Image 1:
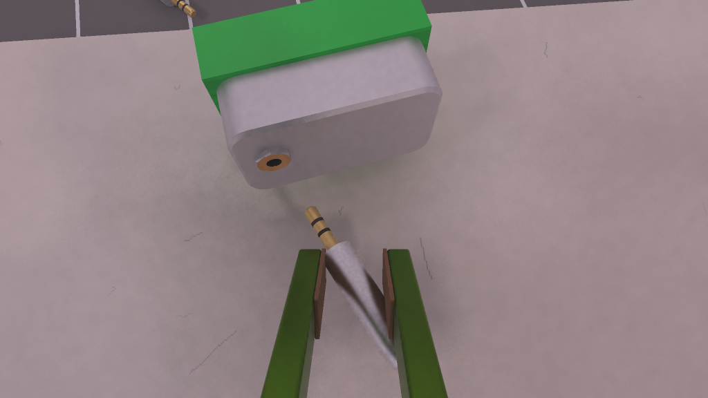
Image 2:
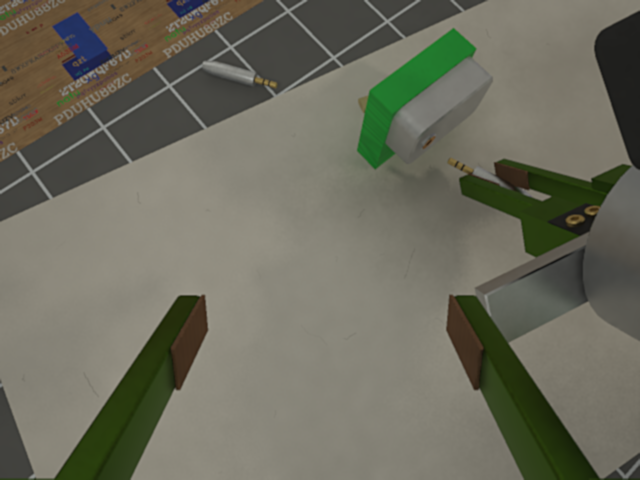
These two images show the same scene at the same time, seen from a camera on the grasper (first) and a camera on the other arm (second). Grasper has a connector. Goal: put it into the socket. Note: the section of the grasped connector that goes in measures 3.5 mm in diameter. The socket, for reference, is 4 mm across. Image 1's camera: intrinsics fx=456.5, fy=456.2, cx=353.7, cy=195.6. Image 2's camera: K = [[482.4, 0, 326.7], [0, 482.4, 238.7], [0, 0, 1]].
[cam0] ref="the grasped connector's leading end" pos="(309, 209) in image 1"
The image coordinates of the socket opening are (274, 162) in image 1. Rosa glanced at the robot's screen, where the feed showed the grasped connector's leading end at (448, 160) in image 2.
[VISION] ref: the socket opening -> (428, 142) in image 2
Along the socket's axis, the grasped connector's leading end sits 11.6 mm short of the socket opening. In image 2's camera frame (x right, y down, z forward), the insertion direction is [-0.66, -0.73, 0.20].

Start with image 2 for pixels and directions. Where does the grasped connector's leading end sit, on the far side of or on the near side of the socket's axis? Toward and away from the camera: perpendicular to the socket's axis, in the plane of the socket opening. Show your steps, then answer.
Image 2: tip at (448, 160), socket at (428, 142)
Image 1: tip at (309, 209), socket at (274, 162)
Let g be the gap along the axis, d the offset away from image 2's camera, and s the offset downward in image 2
s ≈ -0.5 mm
In image 2 it looks 13.4 mm out along the axis: 0.98 g + 0.2 d = 13.4
In image 1 it looks 6.2 mm across the axis (right is positive): 0.56 d - 0.83 s = 6.2
Solving: g = 11.6 mm, d = 10.3 mm
Final answer: Far side

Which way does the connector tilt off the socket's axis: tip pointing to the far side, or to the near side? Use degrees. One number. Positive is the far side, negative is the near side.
-4

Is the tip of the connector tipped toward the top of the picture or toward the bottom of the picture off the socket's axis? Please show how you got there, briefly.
Tip at (448, 160)
10 mm back along its center line: (465, 169)
If it were straight, that would be at (462, 173)
The difference has a component of 5.7 px toward the top of the picture
At about 2.06 px/mm, that's 5.7 / 2.06 = 2.8 mm
Its rear end leans asin(2.8 / 10) = 16° that way, so its tip points toward the bottom of the picture
Final answer: Down

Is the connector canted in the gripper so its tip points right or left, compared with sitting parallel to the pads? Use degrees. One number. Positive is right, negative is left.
-31

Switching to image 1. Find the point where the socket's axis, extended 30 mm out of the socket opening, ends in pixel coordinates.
(300, 273)

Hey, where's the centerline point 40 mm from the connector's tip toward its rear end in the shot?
(391, 341)

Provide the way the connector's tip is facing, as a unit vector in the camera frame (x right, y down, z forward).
[-0.52, -0.75, 0.40]

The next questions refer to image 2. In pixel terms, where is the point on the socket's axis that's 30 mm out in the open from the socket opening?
(472, 184)

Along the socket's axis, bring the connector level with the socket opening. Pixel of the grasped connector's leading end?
(432, 144)

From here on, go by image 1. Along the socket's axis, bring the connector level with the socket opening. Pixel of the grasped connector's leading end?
(299, 171)
